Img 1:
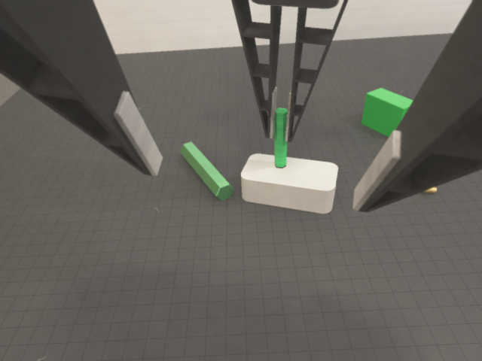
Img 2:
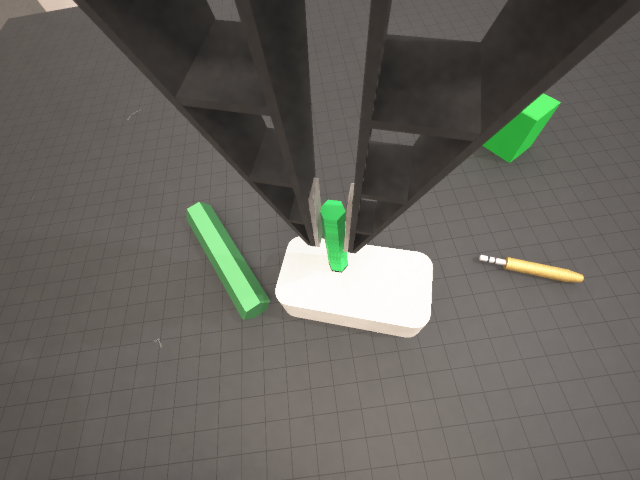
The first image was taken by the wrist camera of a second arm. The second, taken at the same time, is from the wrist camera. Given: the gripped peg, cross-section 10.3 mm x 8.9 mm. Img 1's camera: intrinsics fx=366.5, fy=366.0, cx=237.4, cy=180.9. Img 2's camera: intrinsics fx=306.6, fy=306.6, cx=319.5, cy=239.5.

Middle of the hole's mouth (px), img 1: x=280, y=165
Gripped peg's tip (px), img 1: x=280, y=163
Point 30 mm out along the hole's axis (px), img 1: x=280, y=134
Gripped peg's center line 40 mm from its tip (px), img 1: x=281, y=122
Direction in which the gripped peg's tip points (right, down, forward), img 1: [0.06, 0.80, 0.60]
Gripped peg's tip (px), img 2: x=338, y=263
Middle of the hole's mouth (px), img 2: x=338, y=263
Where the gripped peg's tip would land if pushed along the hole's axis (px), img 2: x=338, y=264
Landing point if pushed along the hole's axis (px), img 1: x=280, y=165
